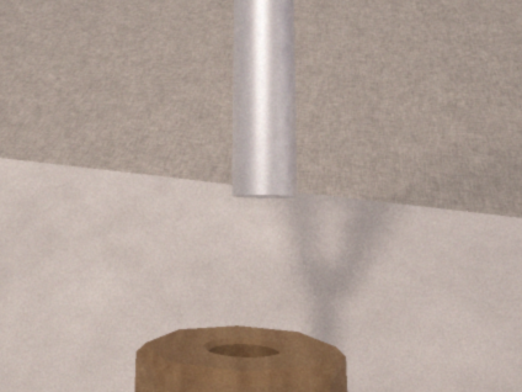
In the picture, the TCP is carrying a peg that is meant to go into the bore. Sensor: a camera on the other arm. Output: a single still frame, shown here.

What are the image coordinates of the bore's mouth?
[243, 346]

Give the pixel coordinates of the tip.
[264, 196]

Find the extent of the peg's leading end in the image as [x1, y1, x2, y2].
[231, 194, 297, 198]

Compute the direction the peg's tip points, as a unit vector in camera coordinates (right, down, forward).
[-0.02, 0.98, -0.22]

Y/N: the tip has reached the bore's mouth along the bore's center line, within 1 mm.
no

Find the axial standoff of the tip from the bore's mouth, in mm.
30

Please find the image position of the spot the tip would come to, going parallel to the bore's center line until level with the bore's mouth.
[266, 354]

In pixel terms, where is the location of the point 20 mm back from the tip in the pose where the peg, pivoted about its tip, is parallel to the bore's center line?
[262, 102]

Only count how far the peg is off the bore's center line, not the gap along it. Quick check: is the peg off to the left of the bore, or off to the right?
It's off to the right.

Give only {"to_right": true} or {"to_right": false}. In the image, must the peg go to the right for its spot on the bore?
{"to_right": false}

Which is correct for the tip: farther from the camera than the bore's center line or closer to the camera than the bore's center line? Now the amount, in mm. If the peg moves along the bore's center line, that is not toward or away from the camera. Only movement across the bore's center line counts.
5 mm closer

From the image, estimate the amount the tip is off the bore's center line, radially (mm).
7
